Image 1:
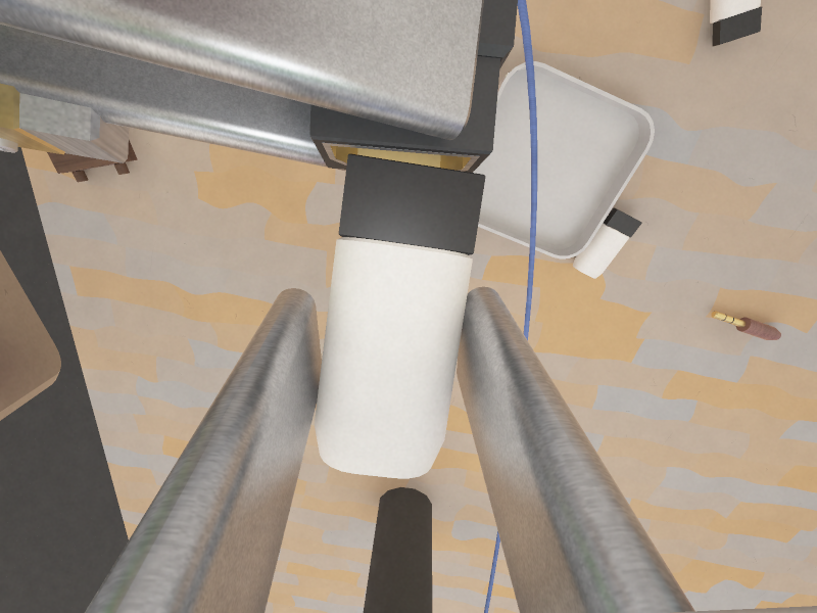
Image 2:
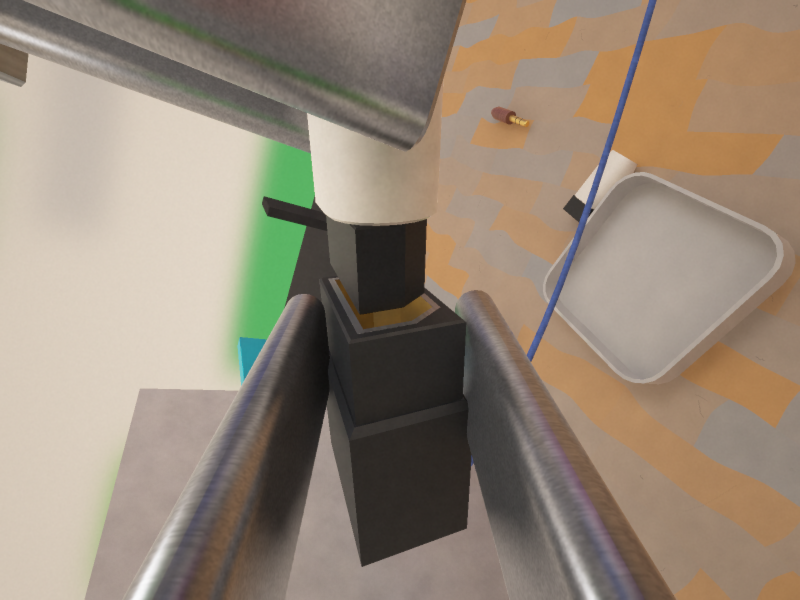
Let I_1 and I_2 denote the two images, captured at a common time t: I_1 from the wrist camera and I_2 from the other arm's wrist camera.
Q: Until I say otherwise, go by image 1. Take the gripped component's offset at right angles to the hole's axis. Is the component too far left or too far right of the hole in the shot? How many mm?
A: Right, 2.9 mm
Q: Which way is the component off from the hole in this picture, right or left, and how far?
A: Right, 2.9 mm
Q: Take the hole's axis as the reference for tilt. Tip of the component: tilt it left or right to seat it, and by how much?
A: Left by 4°
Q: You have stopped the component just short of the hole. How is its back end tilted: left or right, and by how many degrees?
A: Left, 4°
